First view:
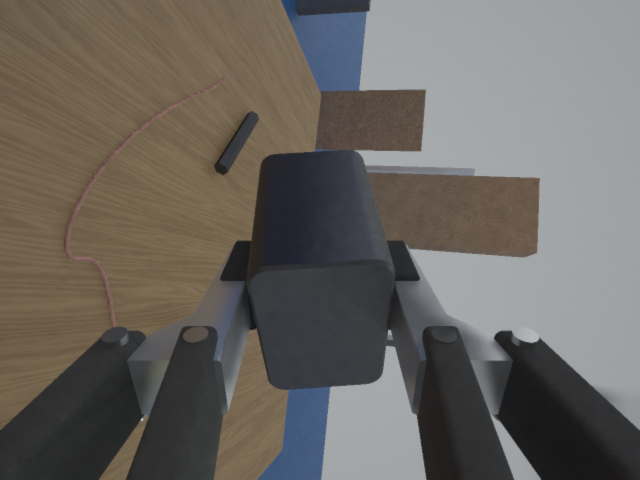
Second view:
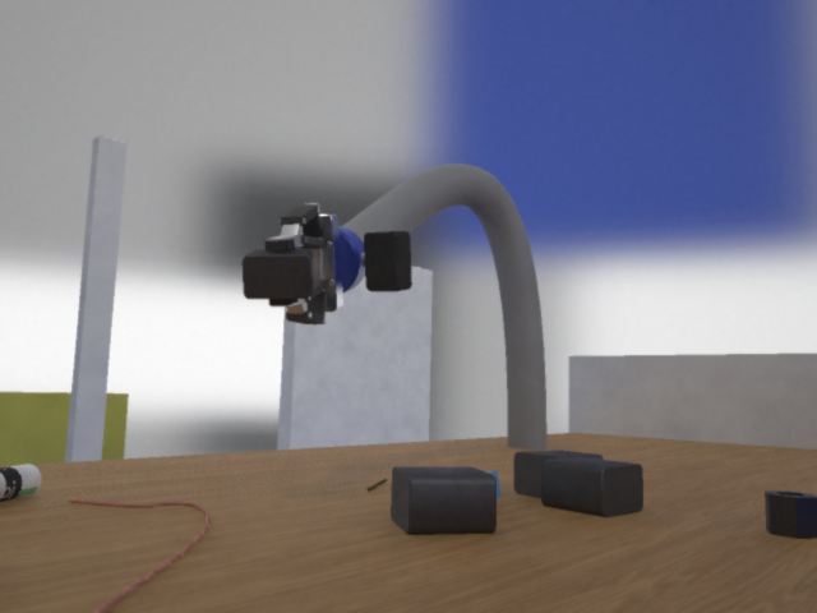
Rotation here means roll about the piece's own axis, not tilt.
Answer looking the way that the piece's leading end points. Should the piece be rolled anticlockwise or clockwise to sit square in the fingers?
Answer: Clockwise

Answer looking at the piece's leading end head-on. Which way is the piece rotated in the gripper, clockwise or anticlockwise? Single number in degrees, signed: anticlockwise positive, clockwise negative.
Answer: -2

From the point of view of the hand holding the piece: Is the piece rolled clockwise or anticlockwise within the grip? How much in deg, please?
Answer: 2° anticlockwise
